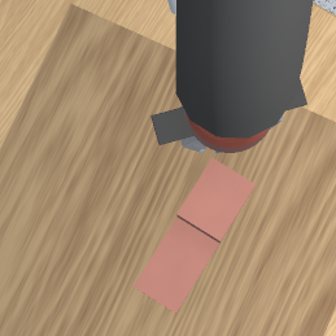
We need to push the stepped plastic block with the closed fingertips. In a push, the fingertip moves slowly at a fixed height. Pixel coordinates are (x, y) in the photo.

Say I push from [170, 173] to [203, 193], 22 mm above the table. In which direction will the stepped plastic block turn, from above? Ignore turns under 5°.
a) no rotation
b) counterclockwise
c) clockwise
c
